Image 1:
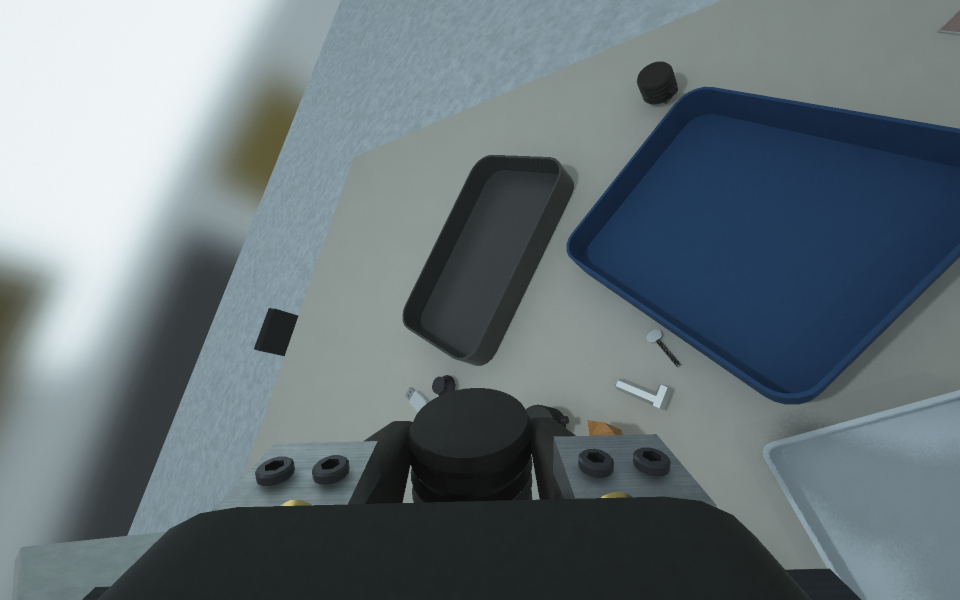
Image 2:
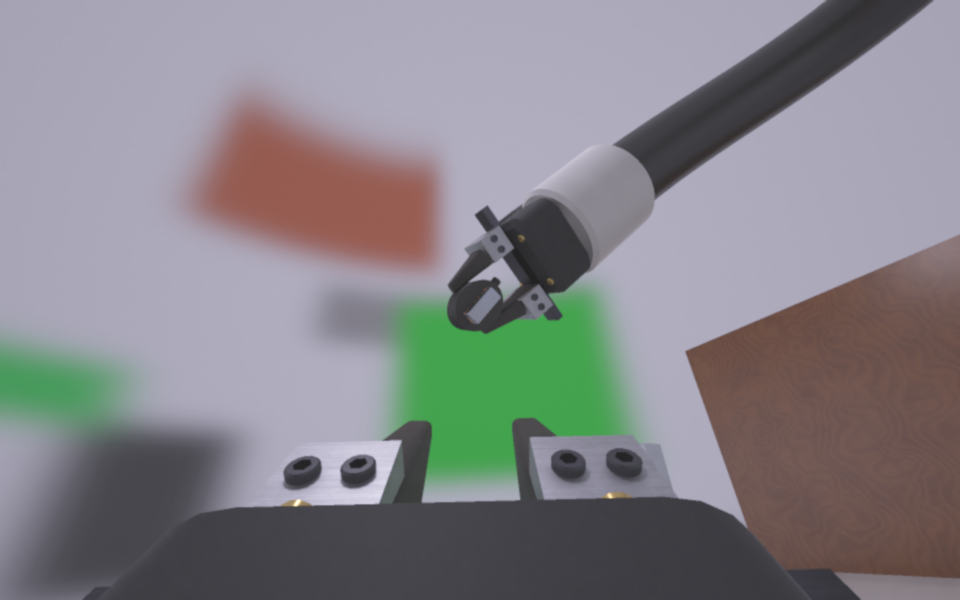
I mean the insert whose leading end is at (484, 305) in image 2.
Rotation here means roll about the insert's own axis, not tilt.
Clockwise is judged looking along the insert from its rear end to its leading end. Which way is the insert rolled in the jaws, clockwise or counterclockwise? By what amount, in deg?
Clockwise, 9°
